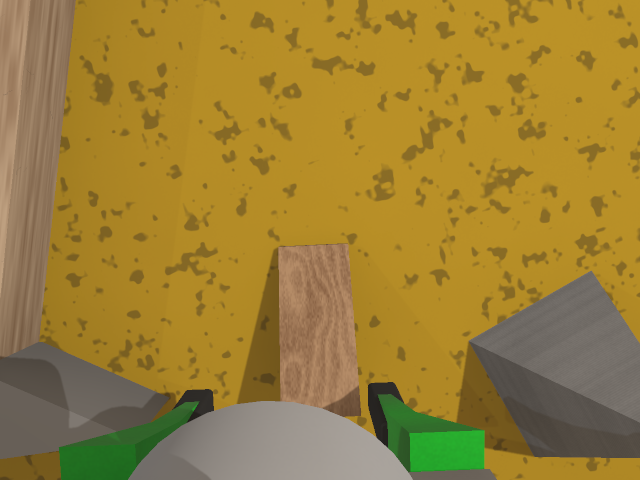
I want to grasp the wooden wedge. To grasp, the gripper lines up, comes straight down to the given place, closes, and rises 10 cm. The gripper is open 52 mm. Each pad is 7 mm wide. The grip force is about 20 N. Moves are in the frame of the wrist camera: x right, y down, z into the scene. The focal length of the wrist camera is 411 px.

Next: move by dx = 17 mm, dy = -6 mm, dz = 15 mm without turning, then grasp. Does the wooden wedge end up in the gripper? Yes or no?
Yes

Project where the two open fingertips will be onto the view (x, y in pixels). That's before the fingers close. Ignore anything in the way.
[270, 370] and [410, 365]

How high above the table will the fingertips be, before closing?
13 mm
